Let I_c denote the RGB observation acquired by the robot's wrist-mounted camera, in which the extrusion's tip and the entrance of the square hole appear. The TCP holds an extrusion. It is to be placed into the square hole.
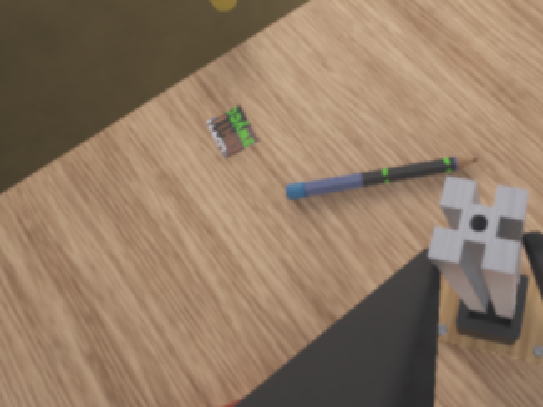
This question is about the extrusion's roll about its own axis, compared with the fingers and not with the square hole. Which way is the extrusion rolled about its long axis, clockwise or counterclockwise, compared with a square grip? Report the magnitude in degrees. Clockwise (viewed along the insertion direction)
clockwise, 20°

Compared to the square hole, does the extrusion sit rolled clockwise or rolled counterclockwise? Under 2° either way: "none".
none

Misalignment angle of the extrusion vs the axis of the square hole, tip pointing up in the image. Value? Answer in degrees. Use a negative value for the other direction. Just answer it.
4

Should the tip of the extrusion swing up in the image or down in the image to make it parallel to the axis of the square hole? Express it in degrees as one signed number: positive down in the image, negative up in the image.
4

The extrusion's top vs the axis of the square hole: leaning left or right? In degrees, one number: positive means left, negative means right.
5

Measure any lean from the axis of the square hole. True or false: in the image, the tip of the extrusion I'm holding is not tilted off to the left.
True

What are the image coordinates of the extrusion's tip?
(495,292)

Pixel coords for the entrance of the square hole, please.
(493,300)

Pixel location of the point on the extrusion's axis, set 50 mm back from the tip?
(491,275)

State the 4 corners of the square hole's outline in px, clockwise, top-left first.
(476,275), (517,284), (510,326), (467,317)

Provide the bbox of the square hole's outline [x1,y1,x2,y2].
[467, 275, 517, 326]

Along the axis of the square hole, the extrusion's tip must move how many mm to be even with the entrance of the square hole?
Can't tell exactly when looking along the axis: about 0 to 27 mm. A look from the side would settle it.

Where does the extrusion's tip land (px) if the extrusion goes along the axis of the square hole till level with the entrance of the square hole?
(493,299)

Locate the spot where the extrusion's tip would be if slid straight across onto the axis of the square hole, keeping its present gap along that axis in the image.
(495,293)
